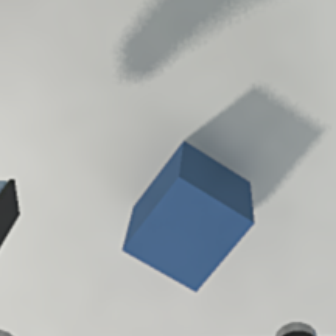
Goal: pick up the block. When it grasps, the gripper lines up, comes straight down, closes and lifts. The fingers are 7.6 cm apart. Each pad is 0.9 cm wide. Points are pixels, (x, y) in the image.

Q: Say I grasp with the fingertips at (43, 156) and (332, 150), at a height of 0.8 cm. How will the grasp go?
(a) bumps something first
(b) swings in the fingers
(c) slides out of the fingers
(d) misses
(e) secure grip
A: c
